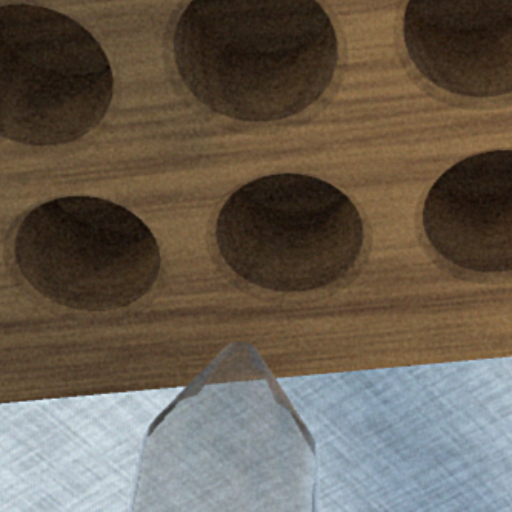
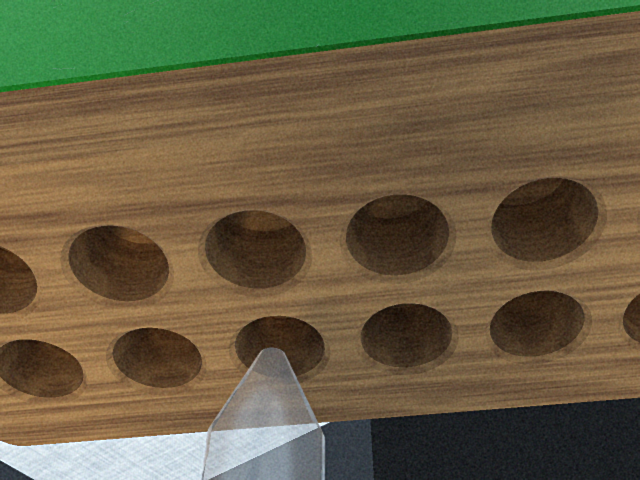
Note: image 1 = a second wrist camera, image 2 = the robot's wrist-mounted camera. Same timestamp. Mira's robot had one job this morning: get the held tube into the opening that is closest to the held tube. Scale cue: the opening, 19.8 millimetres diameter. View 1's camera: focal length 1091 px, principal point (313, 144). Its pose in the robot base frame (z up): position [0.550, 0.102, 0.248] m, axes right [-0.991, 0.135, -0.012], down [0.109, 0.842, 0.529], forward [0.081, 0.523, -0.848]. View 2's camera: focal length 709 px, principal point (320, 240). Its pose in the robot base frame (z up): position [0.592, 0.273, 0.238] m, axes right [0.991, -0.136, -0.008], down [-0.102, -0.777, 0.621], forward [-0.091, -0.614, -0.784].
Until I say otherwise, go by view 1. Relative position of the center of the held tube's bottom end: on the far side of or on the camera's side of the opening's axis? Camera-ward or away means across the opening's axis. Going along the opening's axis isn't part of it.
camera's side
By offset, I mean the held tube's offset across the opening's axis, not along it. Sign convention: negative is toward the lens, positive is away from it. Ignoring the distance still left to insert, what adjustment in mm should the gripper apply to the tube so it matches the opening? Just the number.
1
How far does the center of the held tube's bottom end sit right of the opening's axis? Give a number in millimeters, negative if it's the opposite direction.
-5
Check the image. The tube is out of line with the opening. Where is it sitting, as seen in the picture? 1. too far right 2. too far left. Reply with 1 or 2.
2
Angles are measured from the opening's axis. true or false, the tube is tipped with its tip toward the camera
false
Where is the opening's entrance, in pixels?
(289, 240)
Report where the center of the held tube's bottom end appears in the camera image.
(240, 357)
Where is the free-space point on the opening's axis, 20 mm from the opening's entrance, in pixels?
(284, 343)
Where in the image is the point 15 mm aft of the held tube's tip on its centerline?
(230, 453)
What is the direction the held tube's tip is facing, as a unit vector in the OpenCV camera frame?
[0.01, -0.47, 0.88]
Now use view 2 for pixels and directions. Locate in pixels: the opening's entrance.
(255, 255)
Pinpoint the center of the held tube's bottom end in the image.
(272, 355)
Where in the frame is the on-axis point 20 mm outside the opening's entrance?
(245, 329)
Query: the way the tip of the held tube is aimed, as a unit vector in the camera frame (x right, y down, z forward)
[0.01, -0.68, 0.74]
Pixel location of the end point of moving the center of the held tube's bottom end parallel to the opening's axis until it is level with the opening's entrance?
(279, 262)
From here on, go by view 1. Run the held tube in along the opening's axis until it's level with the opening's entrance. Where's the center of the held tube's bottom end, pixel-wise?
(253, 229)
